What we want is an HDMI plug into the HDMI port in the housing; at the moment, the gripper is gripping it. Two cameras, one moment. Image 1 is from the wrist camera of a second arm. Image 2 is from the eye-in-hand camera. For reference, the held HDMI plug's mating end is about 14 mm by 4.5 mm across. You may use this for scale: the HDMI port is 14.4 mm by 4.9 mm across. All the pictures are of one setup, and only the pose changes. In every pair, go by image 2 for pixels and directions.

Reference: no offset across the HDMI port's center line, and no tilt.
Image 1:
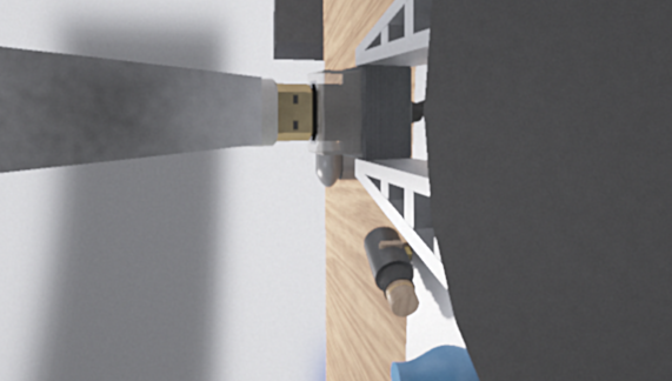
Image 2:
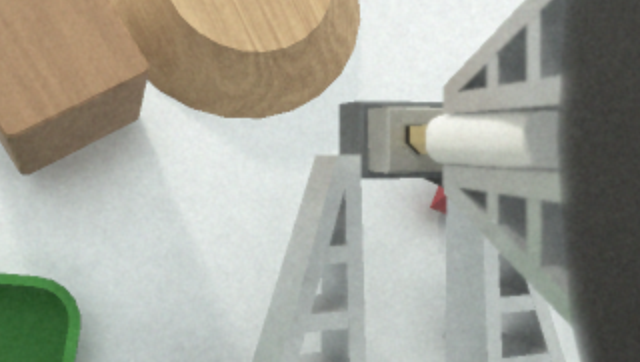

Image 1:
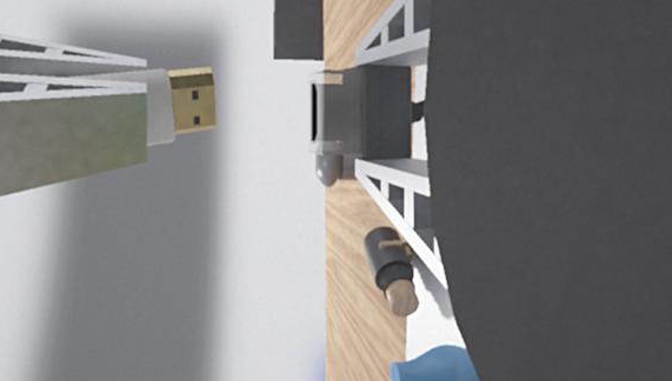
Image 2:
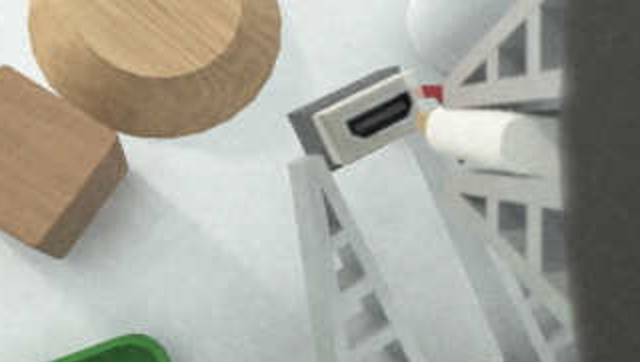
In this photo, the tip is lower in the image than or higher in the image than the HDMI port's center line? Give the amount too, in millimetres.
3.0 mm lower

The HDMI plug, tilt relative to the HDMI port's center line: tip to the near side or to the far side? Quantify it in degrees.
7° to the far side

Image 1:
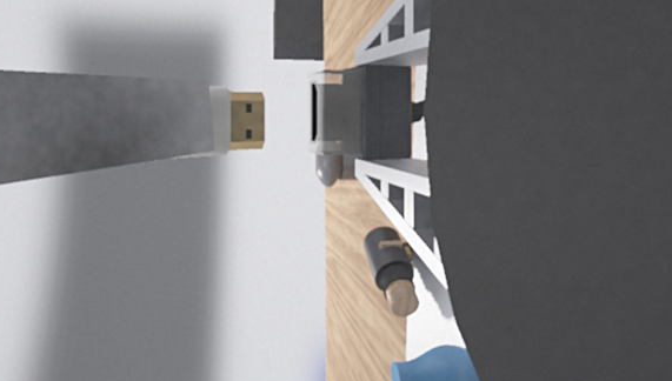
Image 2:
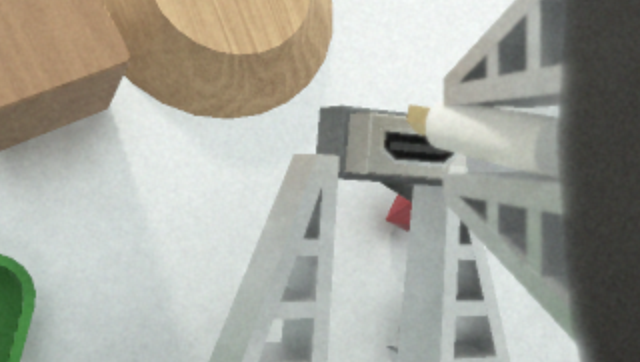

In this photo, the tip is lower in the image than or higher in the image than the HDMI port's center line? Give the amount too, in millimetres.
4.4 mm higher

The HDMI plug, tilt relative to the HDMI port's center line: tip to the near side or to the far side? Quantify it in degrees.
1° to the far side
